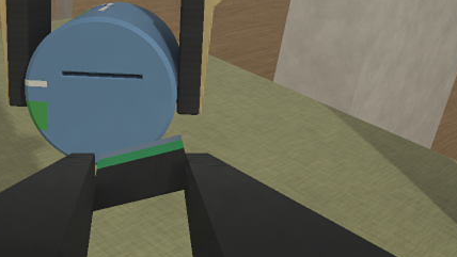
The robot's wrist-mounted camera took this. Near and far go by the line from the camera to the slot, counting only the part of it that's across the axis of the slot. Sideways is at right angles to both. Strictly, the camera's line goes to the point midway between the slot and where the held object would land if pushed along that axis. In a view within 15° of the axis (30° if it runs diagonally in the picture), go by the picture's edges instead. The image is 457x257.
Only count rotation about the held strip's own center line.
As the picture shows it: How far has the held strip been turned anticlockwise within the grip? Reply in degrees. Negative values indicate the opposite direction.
15

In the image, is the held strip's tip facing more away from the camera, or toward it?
Away

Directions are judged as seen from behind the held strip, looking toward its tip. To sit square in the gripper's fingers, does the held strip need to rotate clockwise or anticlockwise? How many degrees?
15 deg clockwise
